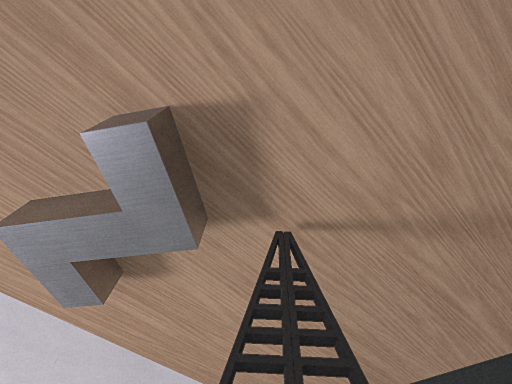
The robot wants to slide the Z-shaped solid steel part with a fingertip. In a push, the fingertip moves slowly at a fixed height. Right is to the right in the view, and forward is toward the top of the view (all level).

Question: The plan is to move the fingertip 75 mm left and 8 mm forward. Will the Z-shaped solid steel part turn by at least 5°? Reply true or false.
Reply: false

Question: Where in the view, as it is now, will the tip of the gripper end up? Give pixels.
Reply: [139, 219]
